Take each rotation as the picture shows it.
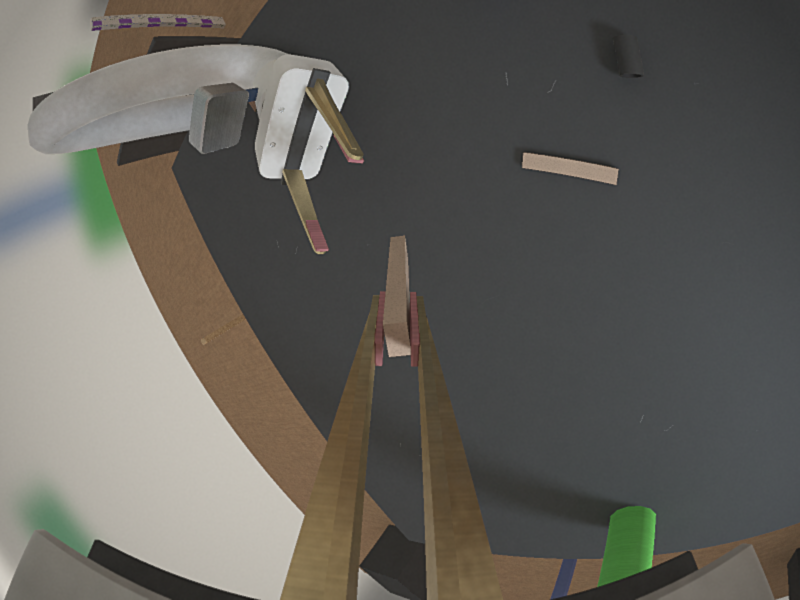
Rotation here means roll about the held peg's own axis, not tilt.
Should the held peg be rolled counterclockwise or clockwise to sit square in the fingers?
Clockwise
